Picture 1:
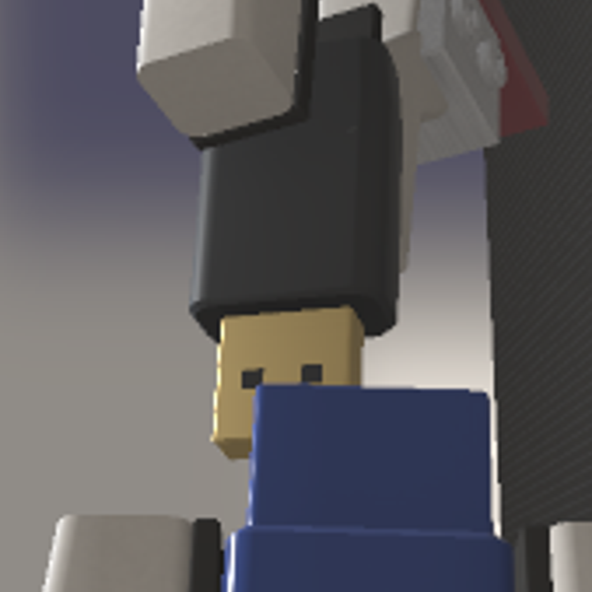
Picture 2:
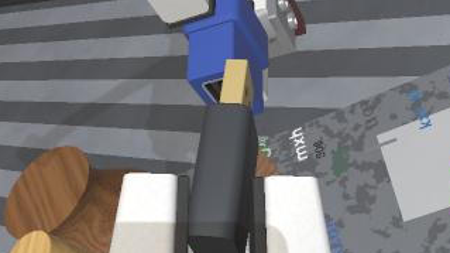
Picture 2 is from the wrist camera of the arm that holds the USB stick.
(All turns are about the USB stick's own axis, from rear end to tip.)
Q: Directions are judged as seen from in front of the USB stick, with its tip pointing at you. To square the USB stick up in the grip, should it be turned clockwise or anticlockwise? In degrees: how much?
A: anticlockwise, 10.9°
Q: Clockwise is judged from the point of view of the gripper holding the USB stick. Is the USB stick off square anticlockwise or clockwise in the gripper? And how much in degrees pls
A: anticlockwise, 10.9°
